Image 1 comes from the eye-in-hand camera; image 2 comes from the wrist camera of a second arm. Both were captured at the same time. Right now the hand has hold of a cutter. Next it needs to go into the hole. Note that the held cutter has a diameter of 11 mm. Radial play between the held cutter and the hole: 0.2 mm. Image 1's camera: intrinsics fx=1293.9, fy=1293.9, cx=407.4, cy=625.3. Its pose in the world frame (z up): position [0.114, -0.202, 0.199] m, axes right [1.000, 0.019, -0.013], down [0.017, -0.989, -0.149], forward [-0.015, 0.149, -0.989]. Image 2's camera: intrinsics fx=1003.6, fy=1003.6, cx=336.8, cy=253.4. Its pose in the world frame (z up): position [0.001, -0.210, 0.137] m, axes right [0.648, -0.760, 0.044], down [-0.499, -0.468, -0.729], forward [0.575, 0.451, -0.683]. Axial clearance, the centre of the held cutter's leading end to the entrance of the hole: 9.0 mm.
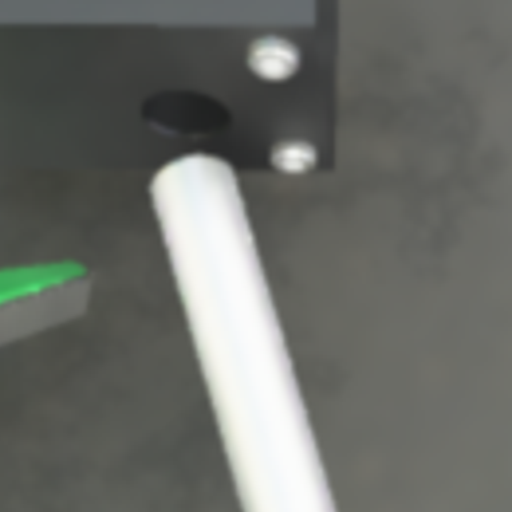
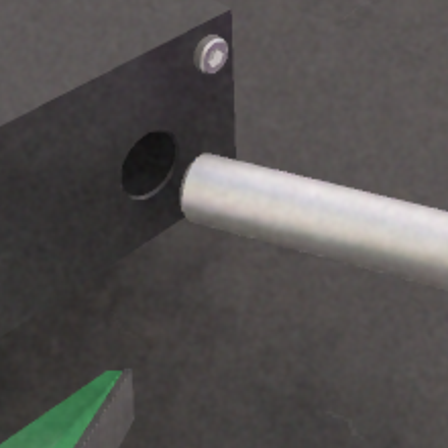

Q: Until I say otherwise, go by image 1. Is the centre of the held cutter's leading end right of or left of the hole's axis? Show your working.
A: Leading end at (190, 176), hole at (186, 115)
Gap along the axis ≈ 9.0 mm
Pushed straight in, it lands at (193, 114)
Its miss has a component of 6.5 px right
Scale that way ≈ 7.54 px/mm
Offset = 6.5 / 7.54 = 0.9 mm
Final answer: Right
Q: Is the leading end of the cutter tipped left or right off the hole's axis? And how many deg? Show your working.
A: Leading end at (190, 176)
30 mm back along its center line: (249, 377)
If it were straight, that would be at (180, 392)
The difference has a component of 67.9 px right
At about 7.79 px/mm, that's 67.9 / 7.79 = 8.7 mm
Its rear end leans asin(8.7 / 30) = 17° that way, so its leading end points left
Final answer: Left, 17°
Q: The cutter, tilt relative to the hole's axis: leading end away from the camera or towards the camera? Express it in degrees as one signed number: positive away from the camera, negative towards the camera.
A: 7
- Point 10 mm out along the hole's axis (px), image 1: (183, 184)
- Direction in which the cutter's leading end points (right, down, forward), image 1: [-0.29, -0.93, 0.21]
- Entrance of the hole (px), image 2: (150, 165)
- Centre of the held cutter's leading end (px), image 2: (193, 186)
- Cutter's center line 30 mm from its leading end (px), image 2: (374, 232)
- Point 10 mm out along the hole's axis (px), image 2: (194, 192)
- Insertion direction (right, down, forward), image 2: [-0.76, -0.47, 0.45]
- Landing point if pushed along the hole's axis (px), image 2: (154, 161)
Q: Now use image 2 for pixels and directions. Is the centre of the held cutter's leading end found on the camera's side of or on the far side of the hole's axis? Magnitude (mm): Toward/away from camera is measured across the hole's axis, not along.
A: Far side, 0.4 mm
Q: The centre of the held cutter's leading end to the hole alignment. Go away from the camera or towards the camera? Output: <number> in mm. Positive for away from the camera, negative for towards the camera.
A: -0.4
